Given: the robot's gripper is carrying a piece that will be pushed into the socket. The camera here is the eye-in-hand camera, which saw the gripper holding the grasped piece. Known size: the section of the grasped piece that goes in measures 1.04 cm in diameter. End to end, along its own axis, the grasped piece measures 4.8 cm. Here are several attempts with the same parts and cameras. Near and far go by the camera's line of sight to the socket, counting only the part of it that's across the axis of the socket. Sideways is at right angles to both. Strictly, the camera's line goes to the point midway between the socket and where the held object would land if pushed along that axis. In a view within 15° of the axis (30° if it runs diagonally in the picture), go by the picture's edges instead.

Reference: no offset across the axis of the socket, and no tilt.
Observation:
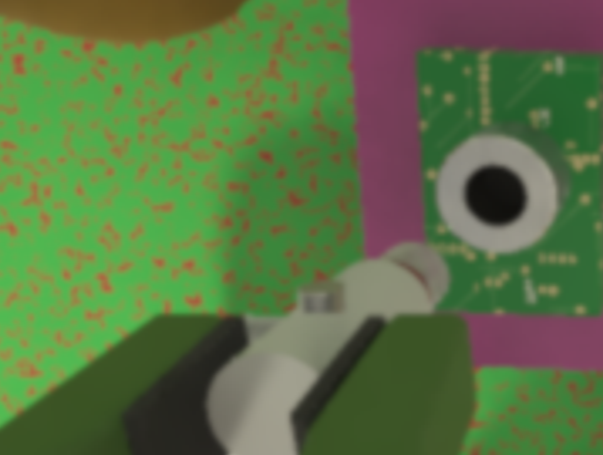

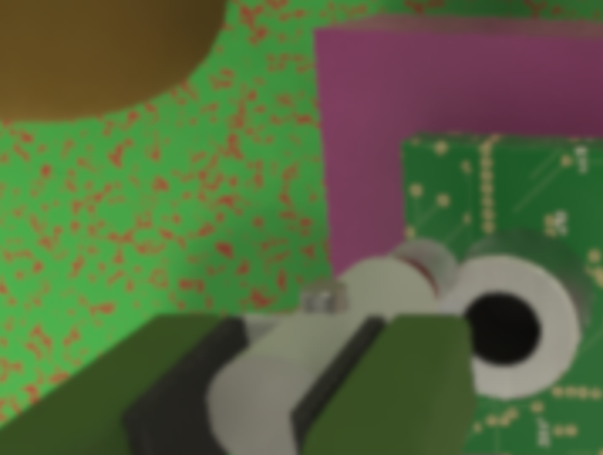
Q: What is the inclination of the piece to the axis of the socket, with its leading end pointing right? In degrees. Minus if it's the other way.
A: 2

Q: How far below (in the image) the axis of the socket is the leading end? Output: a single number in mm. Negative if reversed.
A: -10

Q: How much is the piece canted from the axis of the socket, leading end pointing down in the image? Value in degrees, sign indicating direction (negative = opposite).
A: -1

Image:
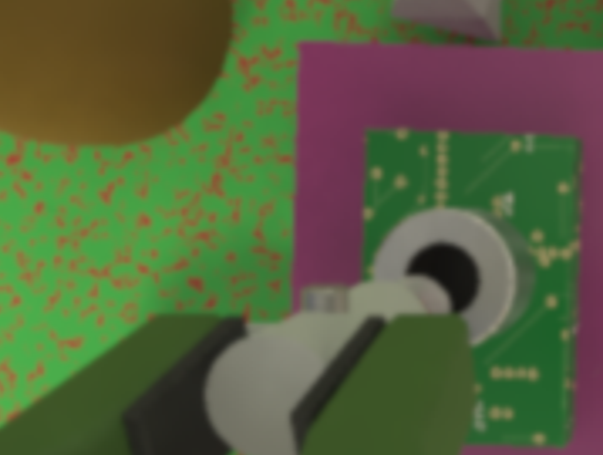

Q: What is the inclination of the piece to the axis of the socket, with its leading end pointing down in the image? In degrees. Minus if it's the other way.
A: -6

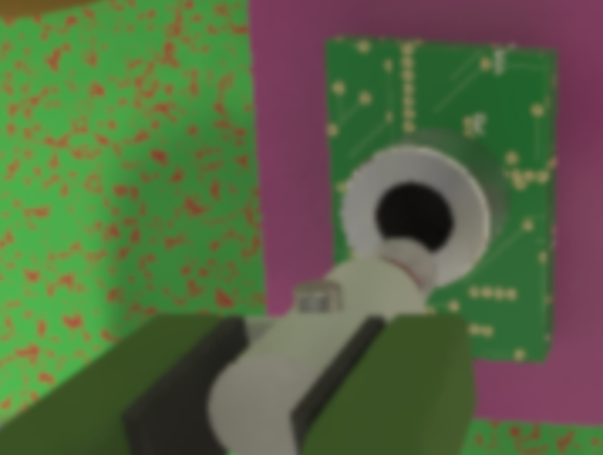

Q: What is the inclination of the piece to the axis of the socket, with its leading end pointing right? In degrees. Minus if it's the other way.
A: -2

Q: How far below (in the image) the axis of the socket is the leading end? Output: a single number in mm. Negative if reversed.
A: 5

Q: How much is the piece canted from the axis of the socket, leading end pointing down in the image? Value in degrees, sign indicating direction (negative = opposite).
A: -1

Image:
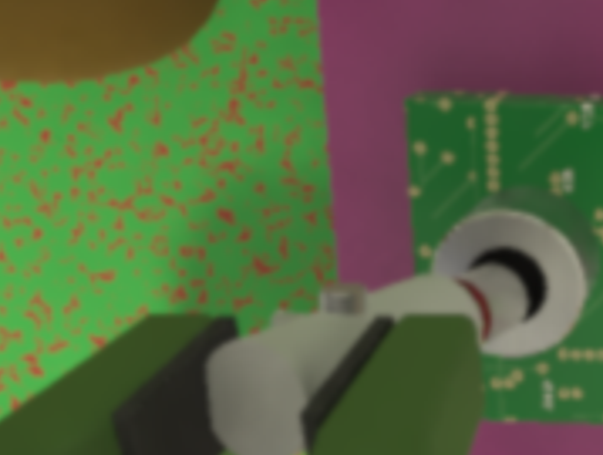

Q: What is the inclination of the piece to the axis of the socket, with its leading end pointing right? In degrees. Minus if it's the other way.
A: 18

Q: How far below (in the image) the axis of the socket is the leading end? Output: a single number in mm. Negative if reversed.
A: 1

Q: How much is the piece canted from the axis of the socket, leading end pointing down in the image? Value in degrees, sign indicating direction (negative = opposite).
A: 5

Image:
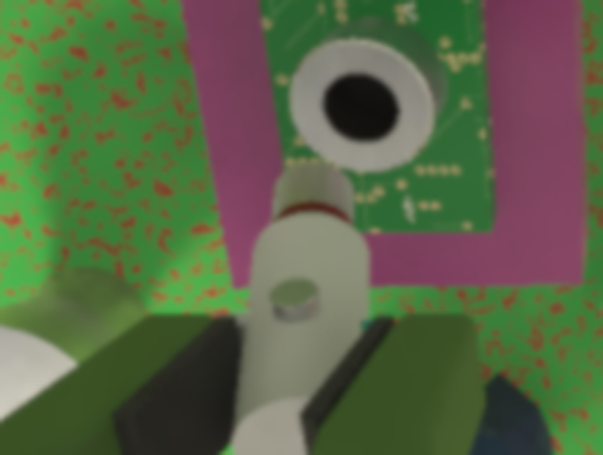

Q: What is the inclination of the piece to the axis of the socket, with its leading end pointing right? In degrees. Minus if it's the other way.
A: -10

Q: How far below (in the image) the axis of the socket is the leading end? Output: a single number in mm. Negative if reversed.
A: 2

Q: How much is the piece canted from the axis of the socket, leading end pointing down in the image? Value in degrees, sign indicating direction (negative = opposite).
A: -14

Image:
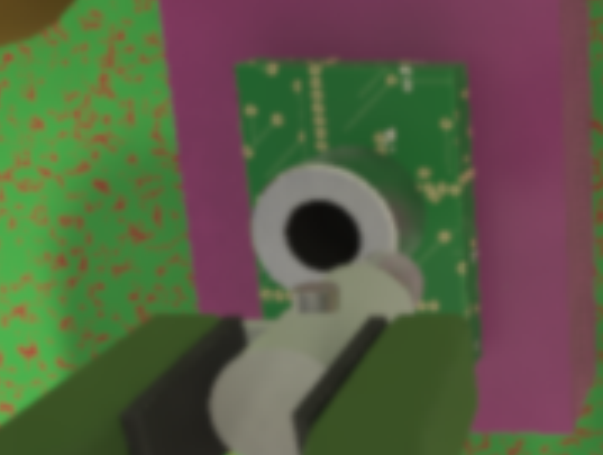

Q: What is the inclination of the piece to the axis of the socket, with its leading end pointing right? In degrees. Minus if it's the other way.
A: -6

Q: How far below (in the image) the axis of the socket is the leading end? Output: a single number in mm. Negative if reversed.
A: 3

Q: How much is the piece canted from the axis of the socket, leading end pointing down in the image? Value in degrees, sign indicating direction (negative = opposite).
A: 2

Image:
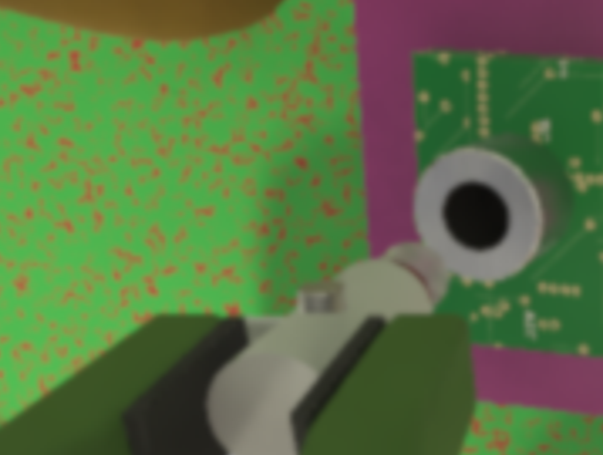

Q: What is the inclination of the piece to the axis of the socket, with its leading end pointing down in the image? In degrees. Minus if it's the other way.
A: -6

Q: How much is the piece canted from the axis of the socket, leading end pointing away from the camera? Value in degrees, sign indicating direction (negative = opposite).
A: 8
